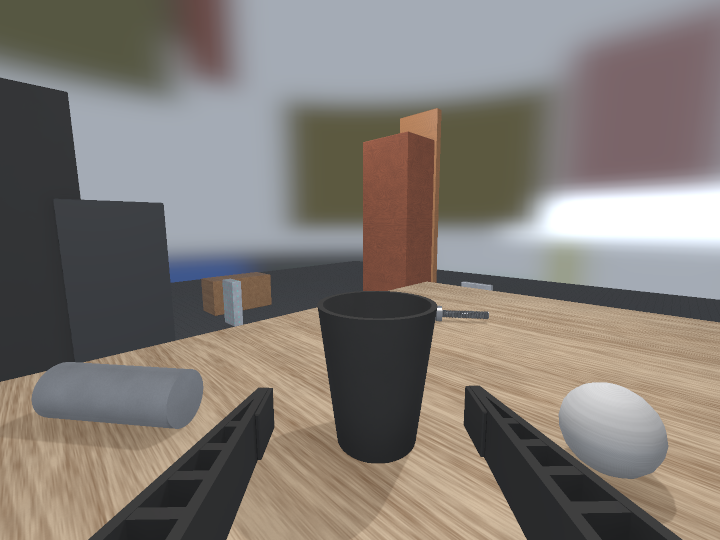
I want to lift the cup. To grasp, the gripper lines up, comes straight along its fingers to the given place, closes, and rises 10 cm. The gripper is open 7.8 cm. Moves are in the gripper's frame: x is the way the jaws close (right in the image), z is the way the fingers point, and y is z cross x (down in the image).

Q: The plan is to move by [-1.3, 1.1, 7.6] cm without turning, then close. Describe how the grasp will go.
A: A finger hits the cup on the way in.

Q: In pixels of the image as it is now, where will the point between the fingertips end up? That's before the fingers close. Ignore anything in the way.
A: [344, 357]
